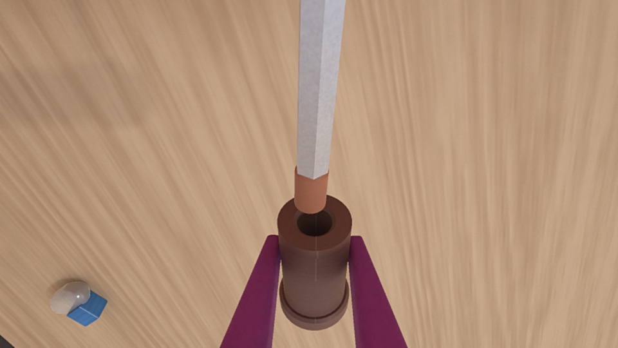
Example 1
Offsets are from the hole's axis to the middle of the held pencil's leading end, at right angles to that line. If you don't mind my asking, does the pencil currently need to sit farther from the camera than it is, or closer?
closer
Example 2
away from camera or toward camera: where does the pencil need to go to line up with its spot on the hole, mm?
toward camera, 2.3 mm
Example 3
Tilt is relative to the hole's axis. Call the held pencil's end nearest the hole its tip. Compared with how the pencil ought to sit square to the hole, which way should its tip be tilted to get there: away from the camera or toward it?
Toward it
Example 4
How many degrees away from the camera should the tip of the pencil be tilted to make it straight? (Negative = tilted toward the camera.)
-2°
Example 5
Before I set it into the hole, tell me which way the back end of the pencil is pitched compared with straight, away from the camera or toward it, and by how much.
Toward the camera by 2°
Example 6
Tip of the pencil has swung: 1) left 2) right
1
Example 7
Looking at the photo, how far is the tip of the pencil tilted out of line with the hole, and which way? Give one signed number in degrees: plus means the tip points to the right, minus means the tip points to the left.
-2°
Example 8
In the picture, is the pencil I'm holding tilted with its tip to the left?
Yes
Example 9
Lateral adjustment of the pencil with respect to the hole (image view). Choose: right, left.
Right
